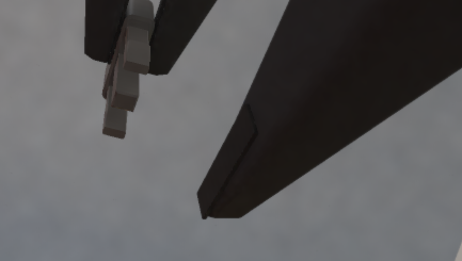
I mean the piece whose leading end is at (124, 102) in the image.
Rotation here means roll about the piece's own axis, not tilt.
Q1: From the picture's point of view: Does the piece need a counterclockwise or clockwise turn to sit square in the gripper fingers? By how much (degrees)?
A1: 1° counterclockwise
